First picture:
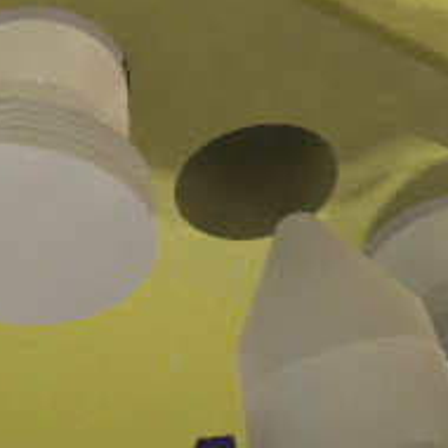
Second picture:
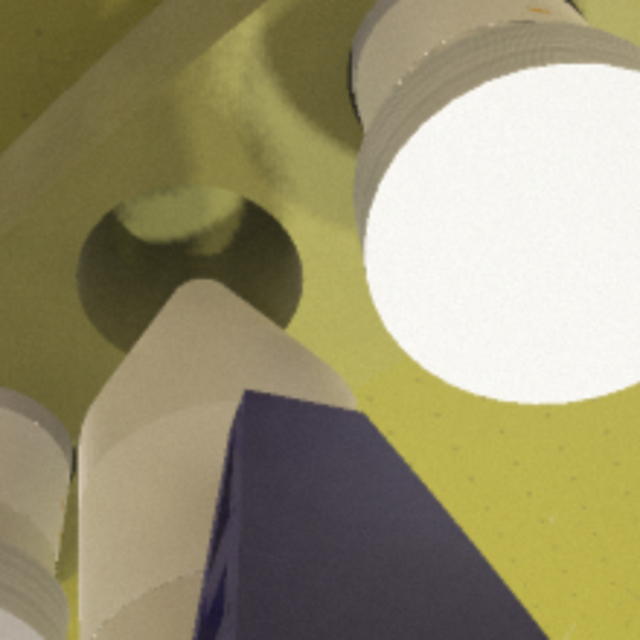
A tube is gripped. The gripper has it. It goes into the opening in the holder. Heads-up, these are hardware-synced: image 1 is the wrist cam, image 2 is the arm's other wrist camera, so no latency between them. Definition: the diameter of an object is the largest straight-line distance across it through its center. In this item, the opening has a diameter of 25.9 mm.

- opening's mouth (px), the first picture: (257, 185)
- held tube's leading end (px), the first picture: (296, 225)
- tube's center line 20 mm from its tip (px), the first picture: (326, 327)
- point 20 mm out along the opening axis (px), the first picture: (280, 271)
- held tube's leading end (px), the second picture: (201, 303)
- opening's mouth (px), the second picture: (189, 283)
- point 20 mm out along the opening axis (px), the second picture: (182, 393)
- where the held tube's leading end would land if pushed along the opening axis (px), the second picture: (203, 254)
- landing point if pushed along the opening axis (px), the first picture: (284, 186)

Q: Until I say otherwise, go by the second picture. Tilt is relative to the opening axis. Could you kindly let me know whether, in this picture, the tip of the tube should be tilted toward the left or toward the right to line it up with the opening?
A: The tip should be tilted toward the right.

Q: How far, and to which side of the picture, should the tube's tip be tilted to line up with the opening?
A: 6° to the right

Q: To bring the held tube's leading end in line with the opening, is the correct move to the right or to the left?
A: left

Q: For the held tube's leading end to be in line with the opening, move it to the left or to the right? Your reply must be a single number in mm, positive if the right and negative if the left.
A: -1.4

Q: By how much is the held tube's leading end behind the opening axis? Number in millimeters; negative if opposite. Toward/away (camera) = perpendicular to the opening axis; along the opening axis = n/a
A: -4.1
